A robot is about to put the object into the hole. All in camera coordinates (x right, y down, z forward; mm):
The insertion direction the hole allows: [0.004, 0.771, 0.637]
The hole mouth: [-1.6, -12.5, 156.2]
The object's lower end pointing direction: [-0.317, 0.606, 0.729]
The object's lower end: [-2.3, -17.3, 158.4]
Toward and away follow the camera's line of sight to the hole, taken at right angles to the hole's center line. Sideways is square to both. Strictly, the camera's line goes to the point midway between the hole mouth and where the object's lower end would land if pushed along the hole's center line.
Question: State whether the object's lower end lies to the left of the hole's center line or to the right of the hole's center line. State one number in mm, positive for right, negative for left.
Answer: -1
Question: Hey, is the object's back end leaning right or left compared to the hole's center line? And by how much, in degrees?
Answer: 18.5° right
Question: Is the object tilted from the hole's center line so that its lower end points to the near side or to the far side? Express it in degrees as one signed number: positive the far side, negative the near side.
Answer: 11.0
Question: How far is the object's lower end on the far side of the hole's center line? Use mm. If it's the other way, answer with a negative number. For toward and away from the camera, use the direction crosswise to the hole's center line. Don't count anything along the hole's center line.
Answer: 5
